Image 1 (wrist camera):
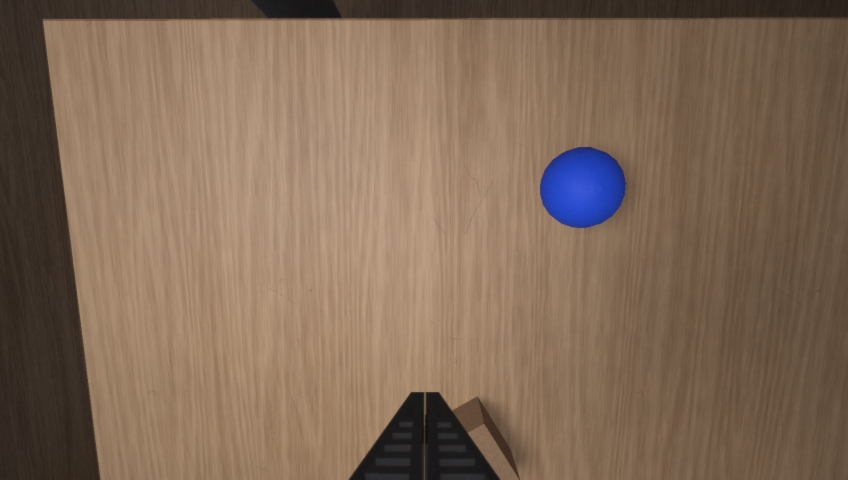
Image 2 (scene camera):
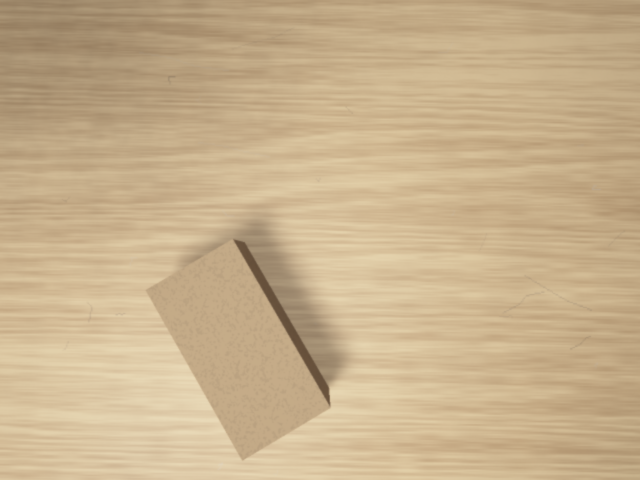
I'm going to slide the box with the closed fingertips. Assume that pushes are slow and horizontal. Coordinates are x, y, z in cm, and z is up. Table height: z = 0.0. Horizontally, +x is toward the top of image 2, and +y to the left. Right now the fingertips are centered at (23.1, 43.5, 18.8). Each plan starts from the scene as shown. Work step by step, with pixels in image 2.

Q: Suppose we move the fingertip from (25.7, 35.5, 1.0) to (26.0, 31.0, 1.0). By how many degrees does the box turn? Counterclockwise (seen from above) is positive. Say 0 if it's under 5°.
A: Center of mass: (243, 342)
Path: (133, 311) to (209, 306)
Looking along the push, its line passes 2.1 cm left of the center of mass.
Pushing on the left turns it clockwise.
Answer: -27

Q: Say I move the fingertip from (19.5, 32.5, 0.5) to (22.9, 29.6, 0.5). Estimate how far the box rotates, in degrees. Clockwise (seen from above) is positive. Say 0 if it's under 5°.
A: Center of mass: (243, 342)
Path: (185, 415) to (233, 357)
Looking along the push, its line passes 0.1 cm right of the center of mass.
That leaves almost no lever to turn it.
Answer: 0

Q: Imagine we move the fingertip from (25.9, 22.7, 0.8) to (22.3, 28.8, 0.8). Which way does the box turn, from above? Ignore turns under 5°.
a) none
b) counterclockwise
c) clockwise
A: Center of mass: (243, 342)
Path: (348, 308) to (246, 368)
Looking along the push, its line passes 1.5 cm left of the center of mass.
Pushing on the left turns it clockwise.
Answer: c

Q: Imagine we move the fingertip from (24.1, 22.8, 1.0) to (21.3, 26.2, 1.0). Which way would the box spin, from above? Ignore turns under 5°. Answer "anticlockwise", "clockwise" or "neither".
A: Center of mass: (243, 342)
Path: (346, 338) to (290, 386)
Looking along the push, its line passes 3.8 cm left of the center of mass.
Pushing on the left turns it clockwise.
Answer: clockwise

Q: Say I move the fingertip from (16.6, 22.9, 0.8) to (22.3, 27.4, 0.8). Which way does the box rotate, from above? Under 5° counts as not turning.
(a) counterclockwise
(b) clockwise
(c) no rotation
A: Center of mass: (243, 342)
Path: (346, 466) to (270, 368)
Looking along the push, its line passes 0.1 cm right of the center of mass.
That leaves almost no lever to turn it.
Answer: c

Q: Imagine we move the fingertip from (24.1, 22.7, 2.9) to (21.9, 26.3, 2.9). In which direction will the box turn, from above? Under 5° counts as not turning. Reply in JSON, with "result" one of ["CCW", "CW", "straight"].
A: Center of mass: (243, 342)
Path: (352, 345) to (286, 385)
Looking along the push, its line passes 3.1 cm left of the center of mass.
Pushing on the left turns it clockwise.
Answer: {"result": "CW"}

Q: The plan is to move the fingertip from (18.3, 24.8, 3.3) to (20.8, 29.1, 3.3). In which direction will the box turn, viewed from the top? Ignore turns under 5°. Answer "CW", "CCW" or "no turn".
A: Center of mass: (243, 342)
Path: (313, 456) to (233, 408)
Looking along the push, its line passes 2.9 cm left of the center of mass.
Pushing on the left turns it clockwise.
Answer: CW
